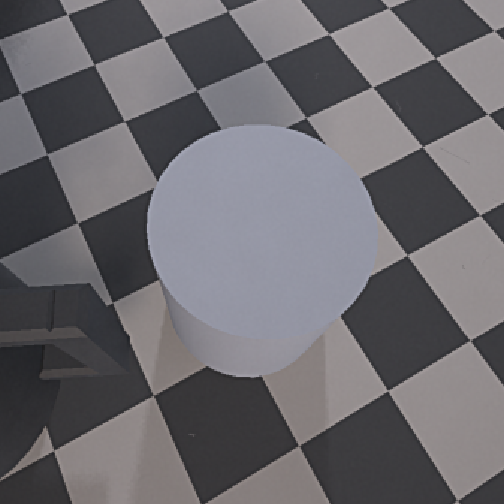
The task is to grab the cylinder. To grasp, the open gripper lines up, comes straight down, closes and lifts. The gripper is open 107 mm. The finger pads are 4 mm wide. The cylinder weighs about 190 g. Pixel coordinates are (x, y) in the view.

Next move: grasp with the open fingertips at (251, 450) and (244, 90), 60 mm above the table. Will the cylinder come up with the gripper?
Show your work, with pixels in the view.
Way in: clear.
The fingers overlap it by 16 mm from their tips.
Width at the pads: 59 mm
Once gripped, the pads press on it head-on.
Weight: about 190 g
Center of mass: (251, 265), 3 mm horizontally from the middle of where it's gripped
The pads can hold that.
Answer: Yes
